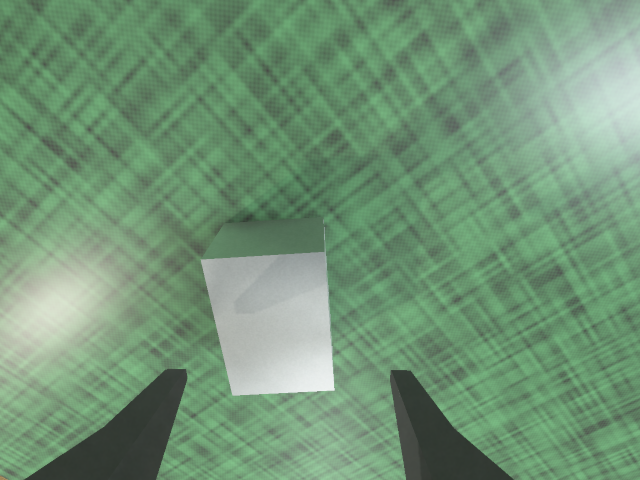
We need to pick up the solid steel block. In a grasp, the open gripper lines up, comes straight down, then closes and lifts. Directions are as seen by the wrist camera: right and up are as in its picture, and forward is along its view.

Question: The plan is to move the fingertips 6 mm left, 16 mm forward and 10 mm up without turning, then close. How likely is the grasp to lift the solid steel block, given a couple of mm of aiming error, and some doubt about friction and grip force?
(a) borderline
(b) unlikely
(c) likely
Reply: a

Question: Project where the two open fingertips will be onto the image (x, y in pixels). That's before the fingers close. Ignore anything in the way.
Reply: (186, 332) and (366, 333)

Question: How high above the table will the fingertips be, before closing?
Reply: 34 mm

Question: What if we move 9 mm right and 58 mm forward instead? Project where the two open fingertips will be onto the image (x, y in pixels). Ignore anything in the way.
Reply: (245, 330) and (384, 331)

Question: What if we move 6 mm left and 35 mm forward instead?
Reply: (203, 343) and (361, 344)
